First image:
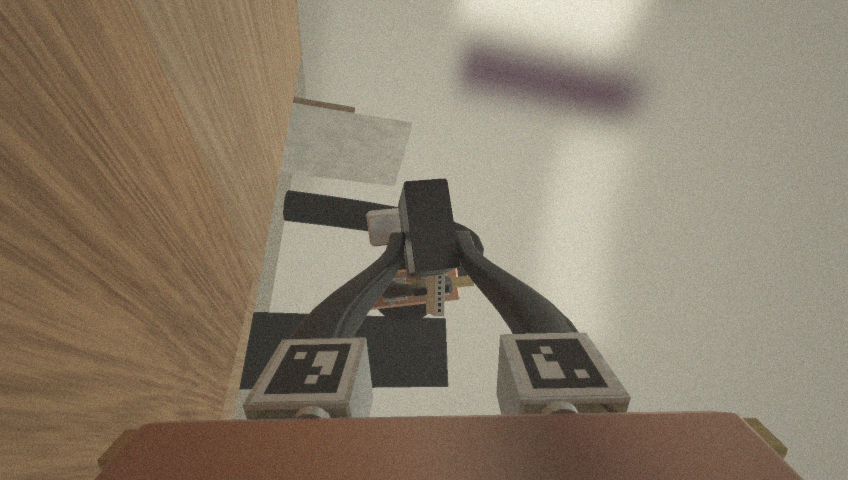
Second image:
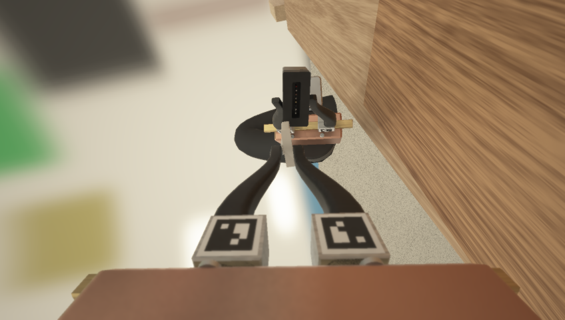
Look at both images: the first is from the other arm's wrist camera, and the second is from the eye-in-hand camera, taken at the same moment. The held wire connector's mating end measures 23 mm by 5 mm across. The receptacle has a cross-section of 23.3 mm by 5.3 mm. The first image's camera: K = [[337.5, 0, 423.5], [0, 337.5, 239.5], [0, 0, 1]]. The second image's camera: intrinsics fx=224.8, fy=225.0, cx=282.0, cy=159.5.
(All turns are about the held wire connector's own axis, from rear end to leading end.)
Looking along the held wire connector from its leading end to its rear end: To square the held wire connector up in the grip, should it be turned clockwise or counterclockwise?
Counterclockwise

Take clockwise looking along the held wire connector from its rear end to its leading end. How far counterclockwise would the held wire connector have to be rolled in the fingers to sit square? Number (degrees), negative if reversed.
-7

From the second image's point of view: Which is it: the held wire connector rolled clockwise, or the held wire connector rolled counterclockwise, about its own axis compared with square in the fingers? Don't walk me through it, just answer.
Counterclockwise
